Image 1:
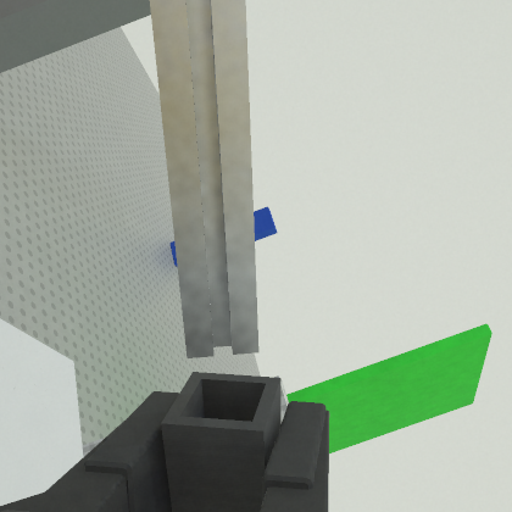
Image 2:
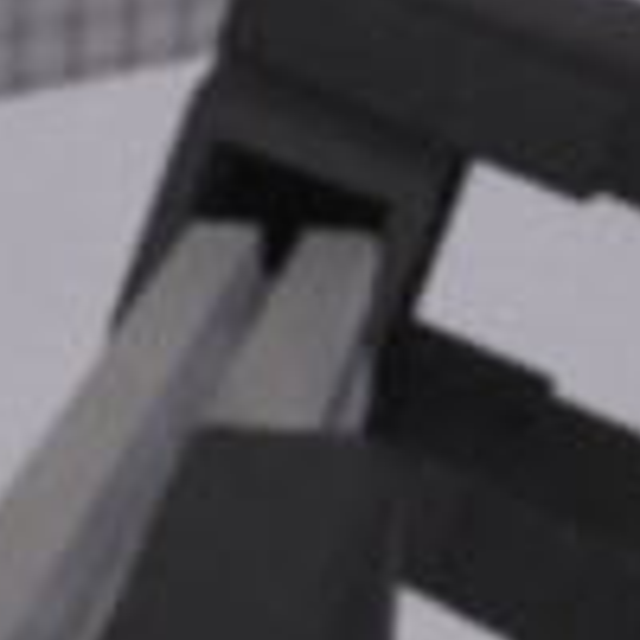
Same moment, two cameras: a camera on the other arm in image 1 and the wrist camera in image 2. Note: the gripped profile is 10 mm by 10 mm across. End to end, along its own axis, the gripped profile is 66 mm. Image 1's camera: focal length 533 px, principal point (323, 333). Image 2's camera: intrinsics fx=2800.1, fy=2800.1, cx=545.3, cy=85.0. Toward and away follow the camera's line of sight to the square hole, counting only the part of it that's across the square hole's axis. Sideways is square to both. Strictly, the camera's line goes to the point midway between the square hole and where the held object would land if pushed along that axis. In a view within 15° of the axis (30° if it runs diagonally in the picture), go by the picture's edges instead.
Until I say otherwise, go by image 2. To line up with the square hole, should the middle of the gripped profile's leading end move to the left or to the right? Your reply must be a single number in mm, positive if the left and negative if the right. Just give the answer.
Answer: 2.1

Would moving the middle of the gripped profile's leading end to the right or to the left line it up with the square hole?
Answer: Left

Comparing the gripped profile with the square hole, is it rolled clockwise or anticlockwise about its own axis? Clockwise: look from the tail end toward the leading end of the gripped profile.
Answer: Anticlockwise

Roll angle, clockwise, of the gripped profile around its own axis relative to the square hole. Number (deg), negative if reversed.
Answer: -17.2
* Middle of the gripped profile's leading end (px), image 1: (221, 339)
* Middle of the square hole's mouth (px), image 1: (225, 398)
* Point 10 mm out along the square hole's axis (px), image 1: (221, 344)
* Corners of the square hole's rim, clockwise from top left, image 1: (201, 378), (266, 383), (252, 421), (179, 416)
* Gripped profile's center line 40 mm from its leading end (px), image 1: (200, 32)
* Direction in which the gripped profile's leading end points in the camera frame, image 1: [-0.02, 0.90, 0.44]
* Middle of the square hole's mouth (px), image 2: (272, 256)
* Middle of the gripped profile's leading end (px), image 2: (280, 316)
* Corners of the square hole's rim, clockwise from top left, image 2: (214, 135), (394, 203), (329, 374), (152, 307)
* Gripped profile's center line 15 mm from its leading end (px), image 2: (234, 404)
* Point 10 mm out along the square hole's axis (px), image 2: (244, 303)
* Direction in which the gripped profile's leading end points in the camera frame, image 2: [0.06, -0.21, 0.98]
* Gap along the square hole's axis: 11.8 mm
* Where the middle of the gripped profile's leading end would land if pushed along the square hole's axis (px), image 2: (310, 259)
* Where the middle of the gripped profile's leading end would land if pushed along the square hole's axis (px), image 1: (225, 406)

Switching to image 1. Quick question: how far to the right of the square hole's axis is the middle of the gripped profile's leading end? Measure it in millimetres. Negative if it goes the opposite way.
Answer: 0.0
